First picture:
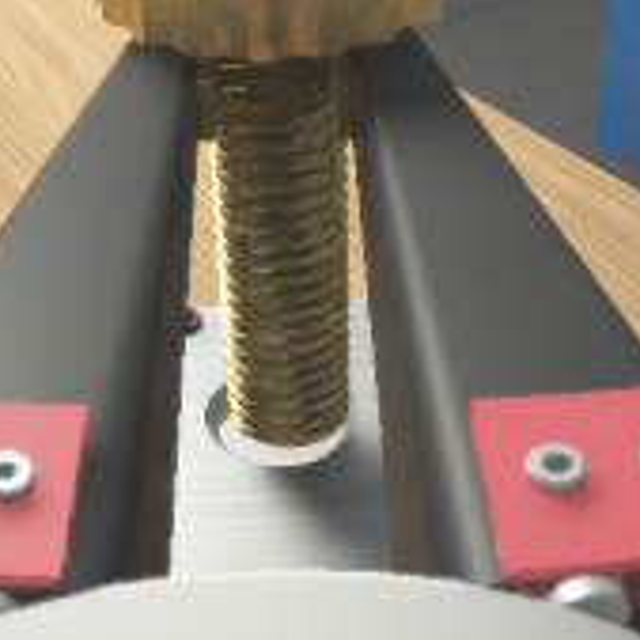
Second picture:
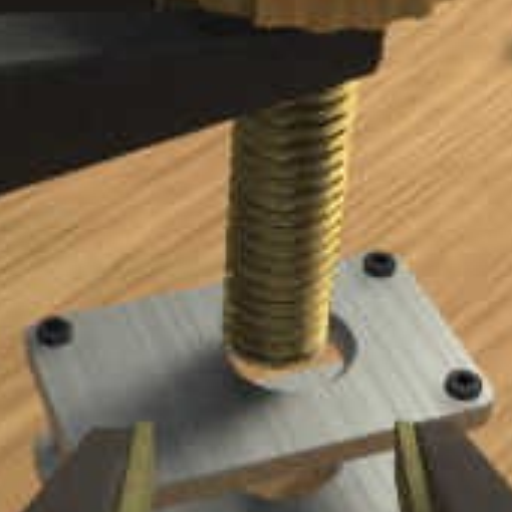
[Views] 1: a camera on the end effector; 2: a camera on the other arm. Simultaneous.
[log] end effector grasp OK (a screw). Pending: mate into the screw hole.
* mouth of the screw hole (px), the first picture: [281, 413]
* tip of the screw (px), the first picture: [289, 411]
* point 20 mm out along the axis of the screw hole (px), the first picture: [278, 320]
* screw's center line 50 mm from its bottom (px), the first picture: [278, 147]
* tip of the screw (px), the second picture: [273, 336]
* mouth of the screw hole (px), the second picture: [288, 343]
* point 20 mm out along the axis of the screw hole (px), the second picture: [295, 259]
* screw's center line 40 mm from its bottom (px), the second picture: [289, 152]
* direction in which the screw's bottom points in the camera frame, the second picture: [-0.07, 0.78, 0.63]
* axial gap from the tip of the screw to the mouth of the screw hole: 3.7 mm
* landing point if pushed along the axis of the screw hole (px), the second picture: [272, 351]
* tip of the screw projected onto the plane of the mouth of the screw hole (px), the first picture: [290, 427]

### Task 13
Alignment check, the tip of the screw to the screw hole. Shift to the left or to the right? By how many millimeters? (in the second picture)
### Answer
right, 2.8 mm

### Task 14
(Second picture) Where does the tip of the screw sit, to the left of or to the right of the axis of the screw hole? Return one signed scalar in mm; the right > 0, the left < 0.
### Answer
-2.8

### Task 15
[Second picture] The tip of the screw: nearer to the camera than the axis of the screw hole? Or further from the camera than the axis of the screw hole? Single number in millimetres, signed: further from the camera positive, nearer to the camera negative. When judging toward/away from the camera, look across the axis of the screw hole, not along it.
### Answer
-2.5

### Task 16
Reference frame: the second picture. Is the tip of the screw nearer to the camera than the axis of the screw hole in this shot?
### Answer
yes

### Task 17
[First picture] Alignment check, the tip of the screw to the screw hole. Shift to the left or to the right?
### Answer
left
